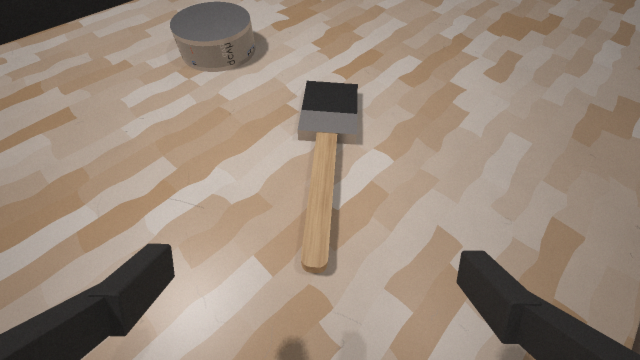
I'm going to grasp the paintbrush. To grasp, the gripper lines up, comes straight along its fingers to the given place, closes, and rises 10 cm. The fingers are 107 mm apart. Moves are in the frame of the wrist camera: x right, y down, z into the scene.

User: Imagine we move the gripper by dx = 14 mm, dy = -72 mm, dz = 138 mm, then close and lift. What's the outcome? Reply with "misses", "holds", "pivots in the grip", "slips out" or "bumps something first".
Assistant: slips out

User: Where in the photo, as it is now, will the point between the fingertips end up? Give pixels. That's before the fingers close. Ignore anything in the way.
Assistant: (334, 133)
